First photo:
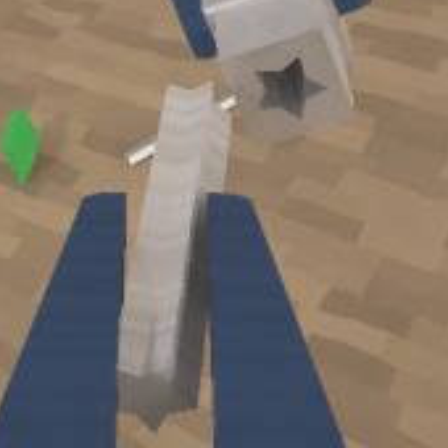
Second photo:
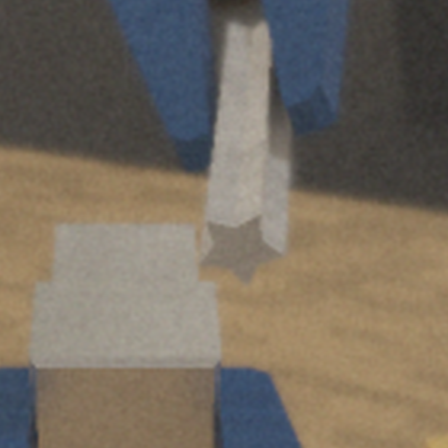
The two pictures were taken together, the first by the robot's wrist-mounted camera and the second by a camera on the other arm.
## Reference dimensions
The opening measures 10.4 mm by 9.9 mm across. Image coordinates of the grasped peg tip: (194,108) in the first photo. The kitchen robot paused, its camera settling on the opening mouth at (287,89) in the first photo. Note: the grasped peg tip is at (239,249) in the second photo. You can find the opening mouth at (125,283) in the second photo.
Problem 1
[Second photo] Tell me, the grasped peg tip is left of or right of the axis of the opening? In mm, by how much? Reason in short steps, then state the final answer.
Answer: Tip at (239,249), opening at (125,283)
Gap along the axis ≈ 2.0 mm
Pushed straight in, it lands at (240,260)
Its miss has a component of 116.5 px right
Scale that way ≈ 9.25 px/mm
Offset = 116.5 / 9.25 = 12.6 mm
Final answer: Right, 12.6 mm
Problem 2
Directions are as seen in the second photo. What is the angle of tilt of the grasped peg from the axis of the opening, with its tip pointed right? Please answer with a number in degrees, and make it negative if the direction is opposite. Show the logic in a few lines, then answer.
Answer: Tip at (239,249)
30 mm back along its center line: (250,110)
If it were straight, that would be at (222,110)
The difference has a component of 28.1 px right
At about 7.84 px/mm, that's 28.1 / 7.84 = 3.6 mm
Its tail end leans asin(3.6 / 30) = 7° that way, so its tip points left
Final answer: -7
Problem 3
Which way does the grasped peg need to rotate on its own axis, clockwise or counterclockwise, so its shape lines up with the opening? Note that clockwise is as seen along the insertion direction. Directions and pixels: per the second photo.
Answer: Counterclockwise
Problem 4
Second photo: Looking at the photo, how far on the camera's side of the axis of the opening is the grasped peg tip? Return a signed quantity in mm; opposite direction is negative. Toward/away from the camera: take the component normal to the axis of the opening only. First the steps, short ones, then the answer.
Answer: The second photo: tip at (239,249), opening at (125,283)
The first photo: tip at (194,108), opening at (287,89)
Let g be the gap along the axis, d the offset away from the second photo's camera, and s the offset to the right in the second photo
s ≈ 12.6 mm
In the second photo it looks 3.6 mm out along the axis: 0.59 g - 0.8 d + 0.05 s = 3.6
In the first photo it looks 0.9 mm out along the axis: 0.57 g + 0.82 d + 0.13 s = 0.9
Solving: g = 2.0 mm, d = -2.3 mm
Final answer: 2.3
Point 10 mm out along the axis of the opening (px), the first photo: (293,133)
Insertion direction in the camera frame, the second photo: [0.00, 0.36, -0.93]
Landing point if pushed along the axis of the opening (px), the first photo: (194,99)
